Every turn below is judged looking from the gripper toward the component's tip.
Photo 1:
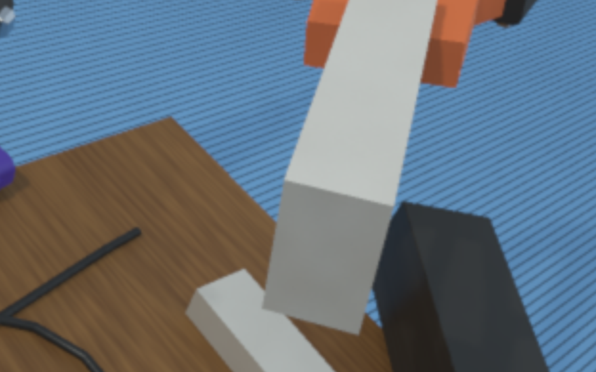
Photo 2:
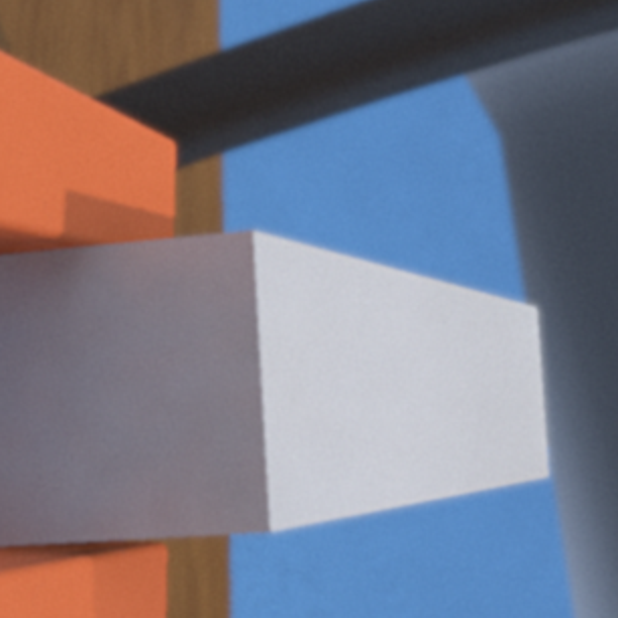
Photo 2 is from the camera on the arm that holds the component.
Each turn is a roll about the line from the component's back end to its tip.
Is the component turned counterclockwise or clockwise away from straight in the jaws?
counterclockwise
